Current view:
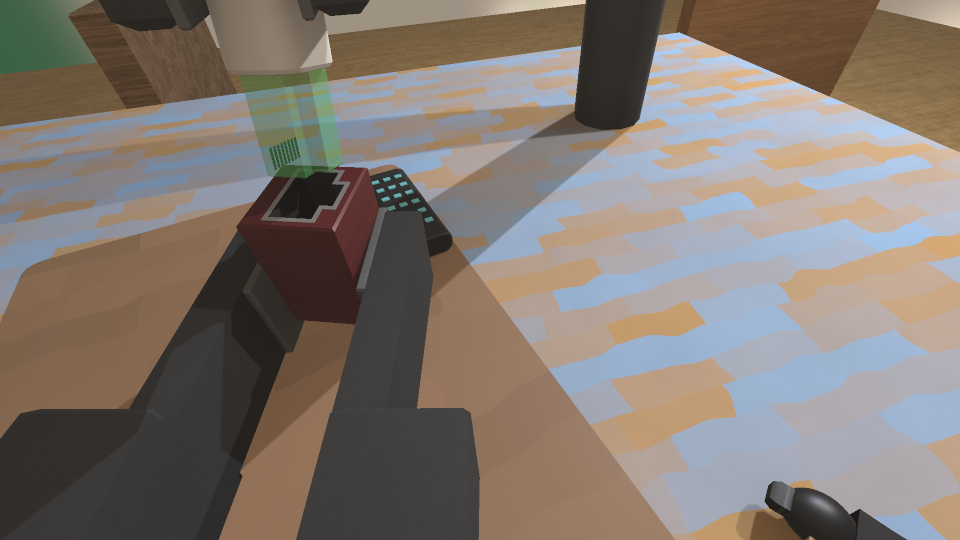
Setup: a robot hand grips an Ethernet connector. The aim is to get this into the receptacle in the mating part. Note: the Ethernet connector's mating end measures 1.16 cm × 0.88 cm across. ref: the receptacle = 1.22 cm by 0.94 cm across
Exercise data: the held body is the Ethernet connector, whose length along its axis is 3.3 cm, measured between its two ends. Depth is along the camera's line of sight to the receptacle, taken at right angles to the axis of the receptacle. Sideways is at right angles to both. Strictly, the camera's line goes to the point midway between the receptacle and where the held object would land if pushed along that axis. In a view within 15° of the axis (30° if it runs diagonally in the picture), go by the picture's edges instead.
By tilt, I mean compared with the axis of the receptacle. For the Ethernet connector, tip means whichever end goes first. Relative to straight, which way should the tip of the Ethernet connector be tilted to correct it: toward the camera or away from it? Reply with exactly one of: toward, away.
away
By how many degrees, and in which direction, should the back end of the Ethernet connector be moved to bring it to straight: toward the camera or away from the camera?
14°, toward the camera
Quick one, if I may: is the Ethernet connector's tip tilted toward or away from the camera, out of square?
Toward
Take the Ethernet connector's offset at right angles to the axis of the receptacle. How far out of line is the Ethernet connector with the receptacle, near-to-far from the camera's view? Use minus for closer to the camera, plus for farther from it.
+5 mm
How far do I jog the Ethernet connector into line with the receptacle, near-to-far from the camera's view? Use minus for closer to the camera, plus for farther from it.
-5 mm
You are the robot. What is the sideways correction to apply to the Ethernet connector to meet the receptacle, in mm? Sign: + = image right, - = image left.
-2 mm
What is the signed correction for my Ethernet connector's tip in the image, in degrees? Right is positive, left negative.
9°
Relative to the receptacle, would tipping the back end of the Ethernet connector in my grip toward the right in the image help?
No
